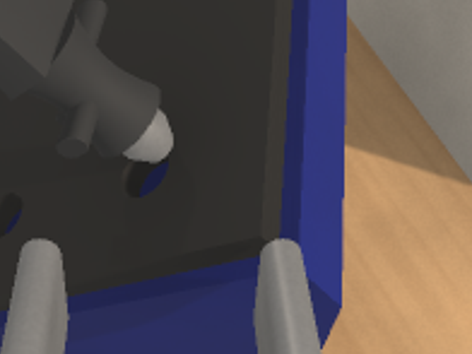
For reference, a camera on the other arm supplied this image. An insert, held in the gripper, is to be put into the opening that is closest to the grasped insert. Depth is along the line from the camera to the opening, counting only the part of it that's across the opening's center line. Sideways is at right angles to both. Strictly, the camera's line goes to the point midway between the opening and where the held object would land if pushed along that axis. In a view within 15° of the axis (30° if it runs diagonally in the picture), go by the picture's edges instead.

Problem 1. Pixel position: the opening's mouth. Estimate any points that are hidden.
x=144, y=171
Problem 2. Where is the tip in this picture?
x=161, y=148
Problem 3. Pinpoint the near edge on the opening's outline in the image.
x=159, y=184
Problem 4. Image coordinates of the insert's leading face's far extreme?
x=155, y=144
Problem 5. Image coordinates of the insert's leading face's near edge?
x=167, y=153
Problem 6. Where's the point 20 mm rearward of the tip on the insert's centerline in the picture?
x=75, y=77
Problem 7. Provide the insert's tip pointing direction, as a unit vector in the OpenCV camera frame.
[0.68, 0.47, 0.56]
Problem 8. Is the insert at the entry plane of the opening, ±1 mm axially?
yes
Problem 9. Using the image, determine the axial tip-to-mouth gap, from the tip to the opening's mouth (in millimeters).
1
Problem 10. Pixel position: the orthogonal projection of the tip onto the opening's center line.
x=142, y=169
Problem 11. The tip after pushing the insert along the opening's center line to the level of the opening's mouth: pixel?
x=164, y=150
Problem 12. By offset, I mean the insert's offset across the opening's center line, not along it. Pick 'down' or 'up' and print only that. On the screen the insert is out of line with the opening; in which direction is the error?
up
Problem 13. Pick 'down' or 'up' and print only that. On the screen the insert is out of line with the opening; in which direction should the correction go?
down
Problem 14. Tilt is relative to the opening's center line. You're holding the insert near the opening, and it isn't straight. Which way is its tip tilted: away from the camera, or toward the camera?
toward
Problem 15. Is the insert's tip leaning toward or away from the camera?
It's leaning toward the camera.
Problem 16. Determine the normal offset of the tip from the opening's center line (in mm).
5
